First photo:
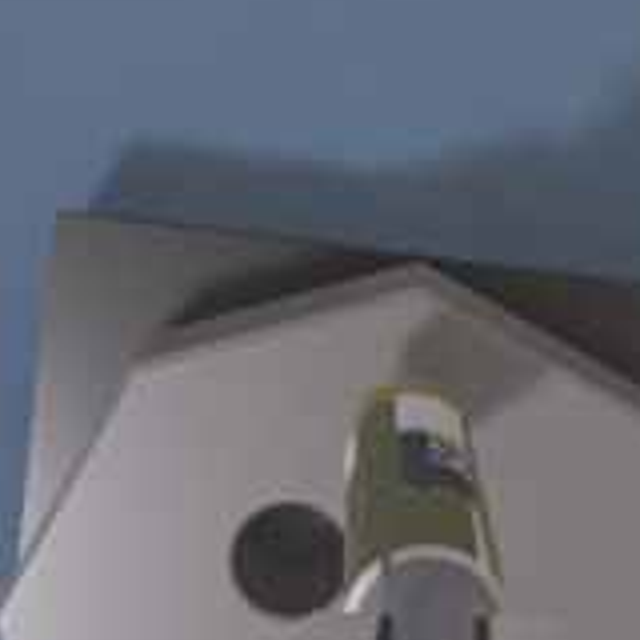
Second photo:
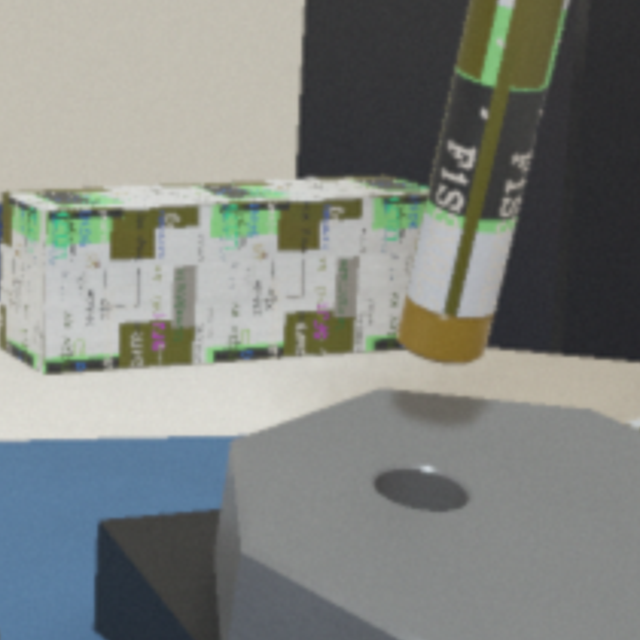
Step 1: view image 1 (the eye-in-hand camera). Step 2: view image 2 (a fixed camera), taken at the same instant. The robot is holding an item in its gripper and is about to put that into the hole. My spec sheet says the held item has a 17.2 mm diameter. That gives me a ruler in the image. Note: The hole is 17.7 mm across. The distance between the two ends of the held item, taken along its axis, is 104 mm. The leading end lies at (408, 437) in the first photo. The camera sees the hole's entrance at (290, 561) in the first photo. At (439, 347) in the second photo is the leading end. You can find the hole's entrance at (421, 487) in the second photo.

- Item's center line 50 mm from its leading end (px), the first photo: (419, 546)
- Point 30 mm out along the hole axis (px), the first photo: (276, 627)
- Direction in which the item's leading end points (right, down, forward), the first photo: [-0.04, -0.15, 0.99]
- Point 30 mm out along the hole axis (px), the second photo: (449, 341)
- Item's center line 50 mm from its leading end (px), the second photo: (495, 103)
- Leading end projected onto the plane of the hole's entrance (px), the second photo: (425, 423)
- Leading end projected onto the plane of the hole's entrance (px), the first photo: (409, 411)

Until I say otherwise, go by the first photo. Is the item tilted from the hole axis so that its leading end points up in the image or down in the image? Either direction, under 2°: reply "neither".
neither

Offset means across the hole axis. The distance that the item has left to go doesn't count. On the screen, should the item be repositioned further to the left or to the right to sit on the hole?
It should be repositioned further to the left.

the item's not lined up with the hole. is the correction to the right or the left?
to the left

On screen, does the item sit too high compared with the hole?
Yes

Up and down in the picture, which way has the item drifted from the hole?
Up

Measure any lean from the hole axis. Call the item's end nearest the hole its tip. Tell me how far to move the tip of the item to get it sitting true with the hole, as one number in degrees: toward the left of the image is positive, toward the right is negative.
-1.8°

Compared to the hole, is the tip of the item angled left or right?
Left.
